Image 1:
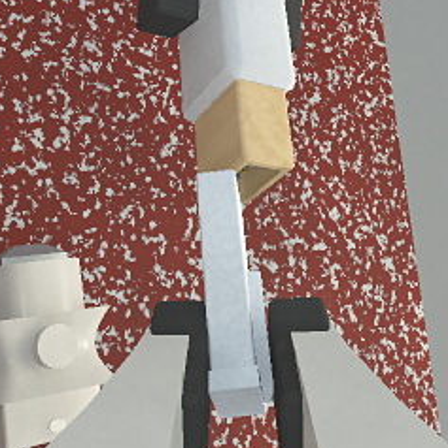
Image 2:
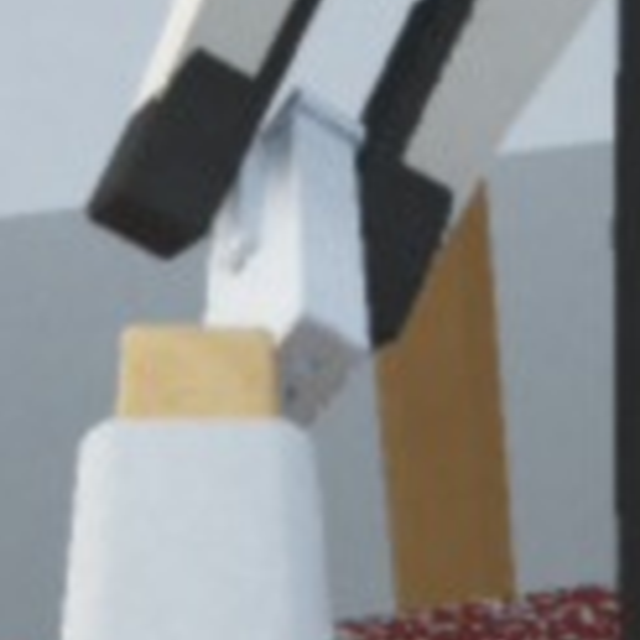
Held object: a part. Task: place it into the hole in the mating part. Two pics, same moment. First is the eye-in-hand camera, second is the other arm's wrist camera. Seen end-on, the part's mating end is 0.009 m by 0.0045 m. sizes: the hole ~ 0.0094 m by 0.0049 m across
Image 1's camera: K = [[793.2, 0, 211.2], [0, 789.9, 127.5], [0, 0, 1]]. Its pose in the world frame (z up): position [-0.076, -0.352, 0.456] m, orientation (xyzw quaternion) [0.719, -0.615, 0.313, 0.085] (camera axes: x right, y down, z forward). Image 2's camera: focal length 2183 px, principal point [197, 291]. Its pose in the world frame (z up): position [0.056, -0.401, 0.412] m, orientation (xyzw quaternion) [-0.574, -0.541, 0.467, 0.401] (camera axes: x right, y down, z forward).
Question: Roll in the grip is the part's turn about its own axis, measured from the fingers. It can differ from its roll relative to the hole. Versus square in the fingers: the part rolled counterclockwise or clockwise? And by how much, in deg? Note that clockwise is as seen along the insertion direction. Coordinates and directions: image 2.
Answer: counterclockwise, 4.5°
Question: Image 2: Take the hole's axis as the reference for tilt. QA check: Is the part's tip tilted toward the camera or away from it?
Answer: The tip is tilted 4.2° away from the camera.
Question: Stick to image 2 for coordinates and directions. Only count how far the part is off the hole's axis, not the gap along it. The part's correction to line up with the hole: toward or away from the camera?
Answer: Away
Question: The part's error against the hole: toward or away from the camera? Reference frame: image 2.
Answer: Toward
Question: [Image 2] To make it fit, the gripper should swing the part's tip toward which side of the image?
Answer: Right
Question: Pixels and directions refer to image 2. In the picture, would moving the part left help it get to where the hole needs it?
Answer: Yes
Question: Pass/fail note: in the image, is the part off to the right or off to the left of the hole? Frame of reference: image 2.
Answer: Off to the right
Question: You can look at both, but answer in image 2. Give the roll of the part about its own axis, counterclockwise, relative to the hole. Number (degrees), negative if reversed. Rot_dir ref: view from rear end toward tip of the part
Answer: 34.1
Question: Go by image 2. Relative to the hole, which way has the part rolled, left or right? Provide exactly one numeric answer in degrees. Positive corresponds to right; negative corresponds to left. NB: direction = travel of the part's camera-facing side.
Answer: 34.1
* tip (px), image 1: [219, 188]
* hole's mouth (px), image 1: [245, 183]
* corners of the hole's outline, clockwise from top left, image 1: [210, 196], [247, 164], [282, 170], [244, 201]
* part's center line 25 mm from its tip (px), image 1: [238, 402]
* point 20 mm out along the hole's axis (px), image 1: [261, 345]
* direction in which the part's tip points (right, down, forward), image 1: [-0.07, -0.82, 0.56]
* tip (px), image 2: [284, 393]
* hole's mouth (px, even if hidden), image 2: [197, 427]
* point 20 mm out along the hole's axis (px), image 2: [197, 259]
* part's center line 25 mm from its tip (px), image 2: [281, 170]
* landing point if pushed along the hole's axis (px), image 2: [285, 411]
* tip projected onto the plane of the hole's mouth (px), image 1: [218, 175]
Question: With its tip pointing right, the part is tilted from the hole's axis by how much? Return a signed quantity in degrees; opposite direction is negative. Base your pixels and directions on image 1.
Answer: -0.9
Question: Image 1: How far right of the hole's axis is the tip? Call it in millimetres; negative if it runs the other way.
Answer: -3.3
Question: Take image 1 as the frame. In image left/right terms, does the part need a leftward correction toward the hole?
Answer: No
